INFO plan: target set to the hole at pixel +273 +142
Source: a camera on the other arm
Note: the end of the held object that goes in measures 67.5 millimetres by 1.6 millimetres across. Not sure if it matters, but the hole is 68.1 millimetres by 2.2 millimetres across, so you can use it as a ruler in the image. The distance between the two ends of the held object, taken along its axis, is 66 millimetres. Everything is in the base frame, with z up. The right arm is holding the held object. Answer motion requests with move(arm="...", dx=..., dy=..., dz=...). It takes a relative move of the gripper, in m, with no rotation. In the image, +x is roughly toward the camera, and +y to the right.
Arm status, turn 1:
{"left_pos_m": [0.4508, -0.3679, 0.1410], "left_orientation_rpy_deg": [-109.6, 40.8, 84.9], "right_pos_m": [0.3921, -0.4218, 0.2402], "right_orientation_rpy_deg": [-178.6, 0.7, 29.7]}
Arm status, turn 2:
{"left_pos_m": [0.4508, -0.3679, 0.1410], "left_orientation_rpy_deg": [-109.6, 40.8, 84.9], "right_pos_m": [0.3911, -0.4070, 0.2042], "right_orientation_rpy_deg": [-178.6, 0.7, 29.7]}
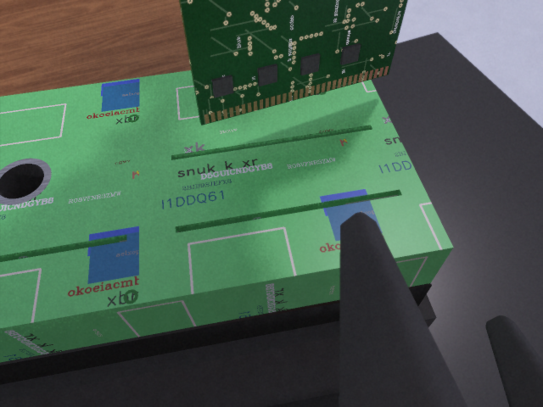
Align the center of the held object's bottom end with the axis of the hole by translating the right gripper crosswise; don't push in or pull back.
move(arm="right", dx=0.0116, dy=-0.0075, dz=0.0000)
